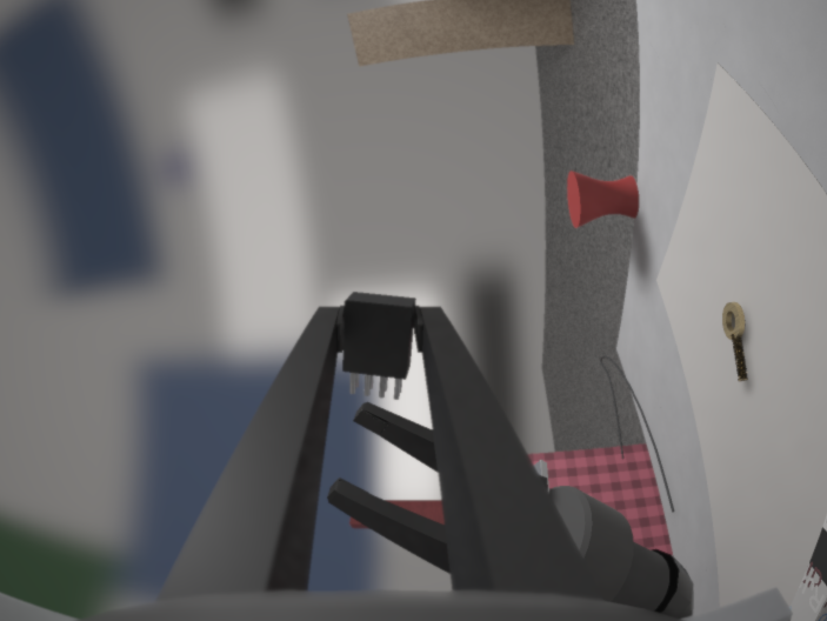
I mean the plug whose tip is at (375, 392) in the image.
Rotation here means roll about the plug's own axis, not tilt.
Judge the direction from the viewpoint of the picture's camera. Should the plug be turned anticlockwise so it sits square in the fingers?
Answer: Yes
